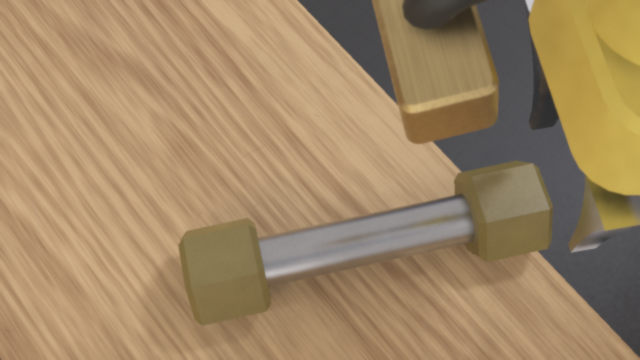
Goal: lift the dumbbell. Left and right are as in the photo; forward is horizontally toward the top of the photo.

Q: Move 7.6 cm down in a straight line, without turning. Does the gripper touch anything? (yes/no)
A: yes
